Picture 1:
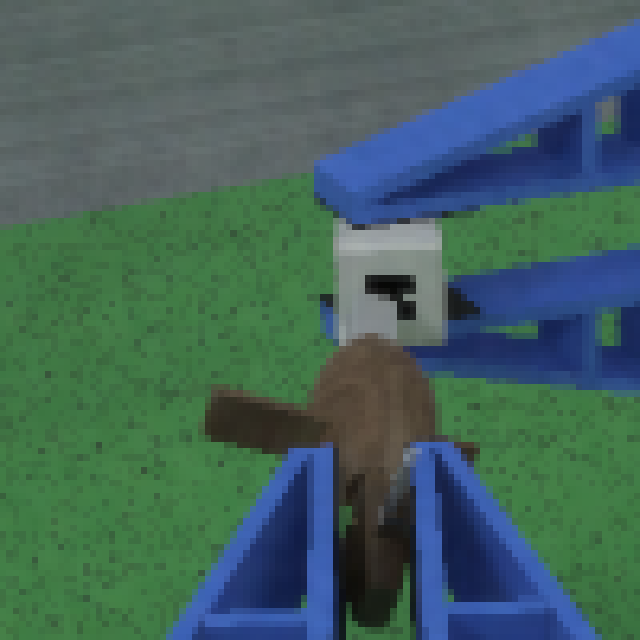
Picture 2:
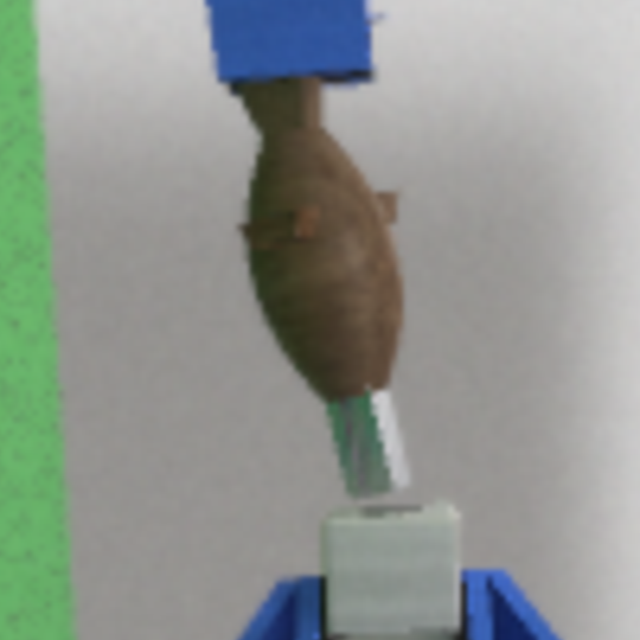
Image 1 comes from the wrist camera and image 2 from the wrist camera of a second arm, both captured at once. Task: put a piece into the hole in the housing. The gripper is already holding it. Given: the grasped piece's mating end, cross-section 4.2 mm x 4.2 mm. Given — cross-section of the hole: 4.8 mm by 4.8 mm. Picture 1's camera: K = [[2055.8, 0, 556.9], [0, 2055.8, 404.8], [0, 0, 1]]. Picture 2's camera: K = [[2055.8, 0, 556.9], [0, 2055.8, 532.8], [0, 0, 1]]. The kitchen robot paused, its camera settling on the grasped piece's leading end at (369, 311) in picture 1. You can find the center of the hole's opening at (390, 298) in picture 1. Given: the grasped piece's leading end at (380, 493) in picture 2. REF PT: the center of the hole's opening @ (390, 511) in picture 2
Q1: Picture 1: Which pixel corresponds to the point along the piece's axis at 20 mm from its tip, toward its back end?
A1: (372, 422)

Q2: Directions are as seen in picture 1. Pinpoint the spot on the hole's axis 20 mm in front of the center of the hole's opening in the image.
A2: (393, 370)

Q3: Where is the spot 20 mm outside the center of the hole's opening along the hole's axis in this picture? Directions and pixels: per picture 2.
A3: (382, 273)

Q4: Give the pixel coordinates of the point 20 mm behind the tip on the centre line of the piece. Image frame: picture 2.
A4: (324, 264)

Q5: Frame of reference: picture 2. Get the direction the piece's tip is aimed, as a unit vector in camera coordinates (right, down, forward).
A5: [0.23, 0.97, 0.12]

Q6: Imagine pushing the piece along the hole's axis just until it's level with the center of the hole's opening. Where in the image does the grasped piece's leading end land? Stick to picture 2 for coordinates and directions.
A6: (381, 508)

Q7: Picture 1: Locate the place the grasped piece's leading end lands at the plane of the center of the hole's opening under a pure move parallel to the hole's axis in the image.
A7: (369, 306)

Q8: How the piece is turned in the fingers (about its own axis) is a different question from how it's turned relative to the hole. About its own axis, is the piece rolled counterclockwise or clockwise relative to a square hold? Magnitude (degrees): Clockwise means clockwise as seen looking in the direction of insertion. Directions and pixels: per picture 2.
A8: Unclear from this view: somewhere between 38 degrees clockwise and 1 degree clockwise. I'd look again from closer, or from another side.

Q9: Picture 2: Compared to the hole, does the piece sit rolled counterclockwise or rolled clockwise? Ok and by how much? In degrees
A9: Can't tell exactly from this view: somewhere between 40 degrees clockwise and 3 degrees clockwise. I'd look again from closer, or from another side.

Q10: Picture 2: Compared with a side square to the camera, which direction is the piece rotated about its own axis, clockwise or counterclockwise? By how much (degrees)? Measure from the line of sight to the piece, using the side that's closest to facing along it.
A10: Unclear from this view: probably between 58 degrees clockwise and 3 degrees counterclockwise. A closer look or another angle would help.

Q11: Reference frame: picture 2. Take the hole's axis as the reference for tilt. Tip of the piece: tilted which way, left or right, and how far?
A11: 12° to the right

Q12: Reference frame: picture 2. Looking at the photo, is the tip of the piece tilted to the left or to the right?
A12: To the right.

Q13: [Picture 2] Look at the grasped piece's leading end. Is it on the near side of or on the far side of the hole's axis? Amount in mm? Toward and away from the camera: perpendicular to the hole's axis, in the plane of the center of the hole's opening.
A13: 2 mm to the far side

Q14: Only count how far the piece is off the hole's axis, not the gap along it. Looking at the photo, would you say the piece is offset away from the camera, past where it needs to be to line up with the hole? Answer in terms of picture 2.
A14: Yes

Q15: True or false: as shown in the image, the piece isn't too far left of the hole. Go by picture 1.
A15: False
